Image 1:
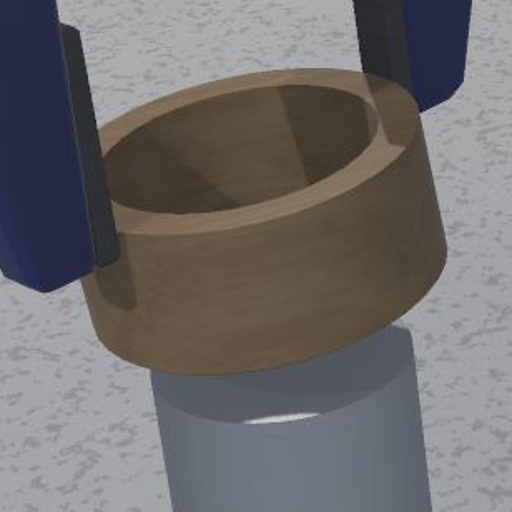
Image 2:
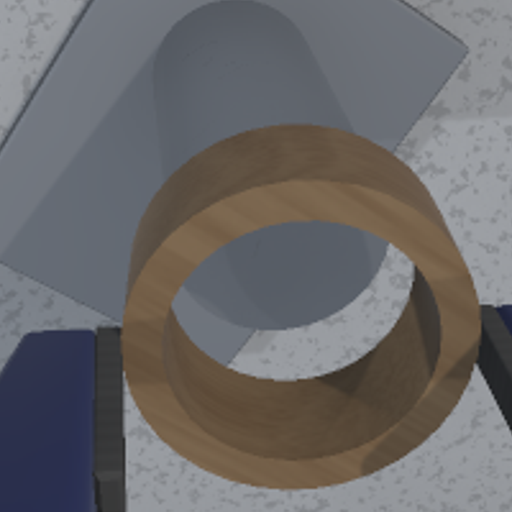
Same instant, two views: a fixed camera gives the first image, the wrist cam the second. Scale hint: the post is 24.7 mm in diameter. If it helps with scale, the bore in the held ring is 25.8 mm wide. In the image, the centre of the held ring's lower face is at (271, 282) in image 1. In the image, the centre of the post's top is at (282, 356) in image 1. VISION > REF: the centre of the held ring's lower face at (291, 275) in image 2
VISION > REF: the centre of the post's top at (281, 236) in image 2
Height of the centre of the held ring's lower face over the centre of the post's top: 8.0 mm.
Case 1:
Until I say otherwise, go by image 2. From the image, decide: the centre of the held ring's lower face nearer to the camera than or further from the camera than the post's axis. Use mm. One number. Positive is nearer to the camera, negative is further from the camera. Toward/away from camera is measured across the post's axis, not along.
-0.1
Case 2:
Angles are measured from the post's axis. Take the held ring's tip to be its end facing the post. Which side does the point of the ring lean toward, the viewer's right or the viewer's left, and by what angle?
The viewer's right, 3°
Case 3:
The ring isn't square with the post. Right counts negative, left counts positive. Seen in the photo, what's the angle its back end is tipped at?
3°
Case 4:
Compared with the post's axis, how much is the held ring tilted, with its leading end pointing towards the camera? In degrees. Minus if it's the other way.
-4
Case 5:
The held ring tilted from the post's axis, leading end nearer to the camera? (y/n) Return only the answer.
No
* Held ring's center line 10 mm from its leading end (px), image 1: (248, 187)
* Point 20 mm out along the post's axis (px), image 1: (255, 165)
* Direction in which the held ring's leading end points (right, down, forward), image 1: [0.13, 0.88, 0.46]
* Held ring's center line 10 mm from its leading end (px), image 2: (299, 325)
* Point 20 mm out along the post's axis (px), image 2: (311, 339)
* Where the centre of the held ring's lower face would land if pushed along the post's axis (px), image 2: (280, 238)
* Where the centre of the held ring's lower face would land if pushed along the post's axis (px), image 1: (282, 357)
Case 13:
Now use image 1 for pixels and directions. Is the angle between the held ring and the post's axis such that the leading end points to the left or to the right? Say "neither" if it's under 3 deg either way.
Right
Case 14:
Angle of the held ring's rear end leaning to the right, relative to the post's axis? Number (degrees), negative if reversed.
-5
